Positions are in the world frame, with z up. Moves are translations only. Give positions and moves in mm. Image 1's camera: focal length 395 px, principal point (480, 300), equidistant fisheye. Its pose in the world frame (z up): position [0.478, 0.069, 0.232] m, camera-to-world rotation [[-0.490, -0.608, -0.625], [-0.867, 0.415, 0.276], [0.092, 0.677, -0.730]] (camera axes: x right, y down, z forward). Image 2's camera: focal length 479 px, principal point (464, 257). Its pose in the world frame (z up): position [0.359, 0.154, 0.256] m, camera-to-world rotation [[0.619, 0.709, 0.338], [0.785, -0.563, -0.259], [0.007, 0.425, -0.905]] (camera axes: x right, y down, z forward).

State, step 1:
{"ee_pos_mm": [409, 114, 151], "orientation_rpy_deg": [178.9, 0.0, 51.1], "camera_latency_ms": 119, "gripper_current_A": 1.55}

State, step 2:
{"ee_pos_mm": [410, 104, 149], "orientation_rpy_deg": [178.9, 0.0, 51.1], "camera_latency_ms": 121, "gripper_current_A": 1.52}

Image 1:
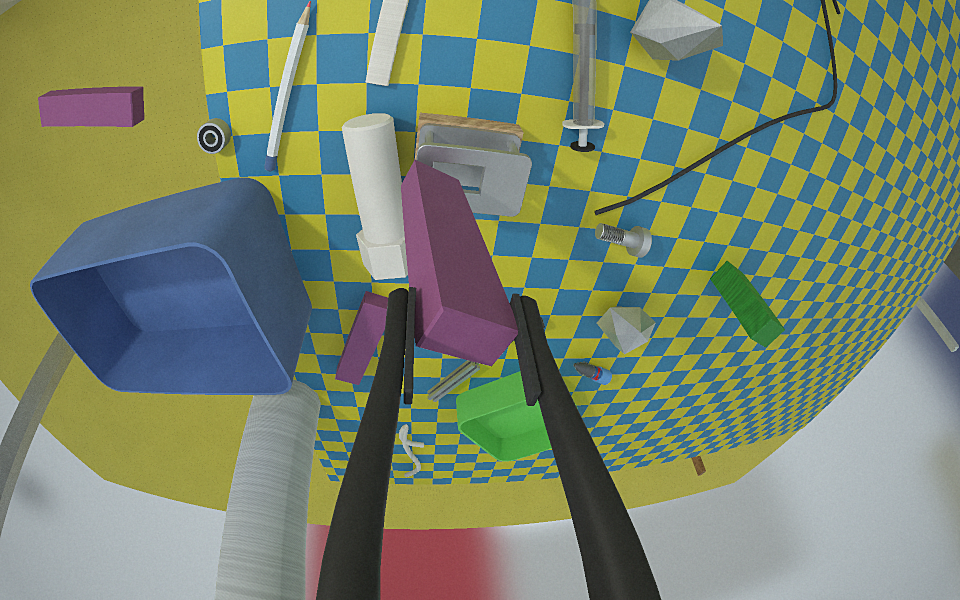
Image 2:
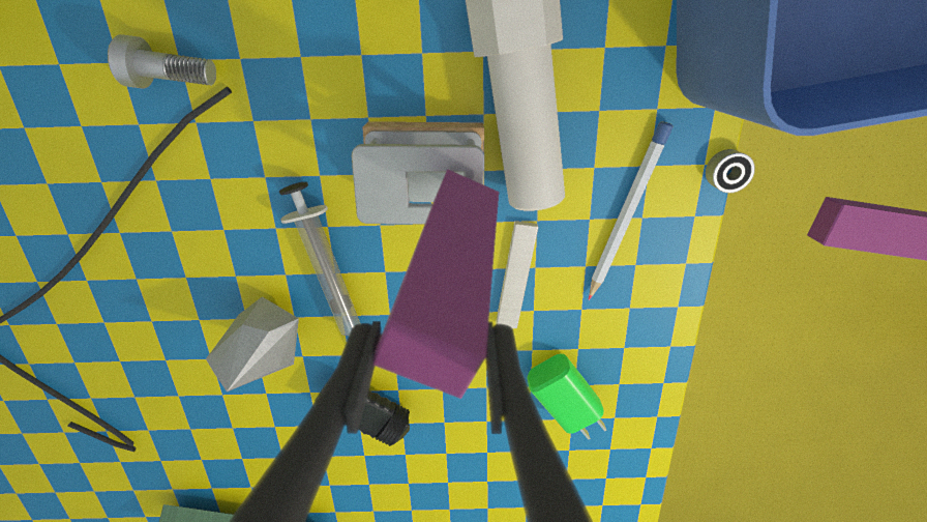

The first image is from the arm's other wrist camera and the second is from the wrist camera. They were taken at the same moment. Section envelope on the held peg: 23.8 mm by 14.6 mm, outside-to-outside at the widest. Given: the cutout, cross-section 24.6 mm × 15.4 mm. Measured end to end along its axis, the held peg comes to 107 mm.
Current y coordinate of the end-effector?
104
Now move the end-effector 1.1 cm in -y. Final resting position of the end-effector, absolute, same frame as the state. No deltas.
[410, 93, 149]
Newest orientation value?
[178.9, 0.0, 51.1]
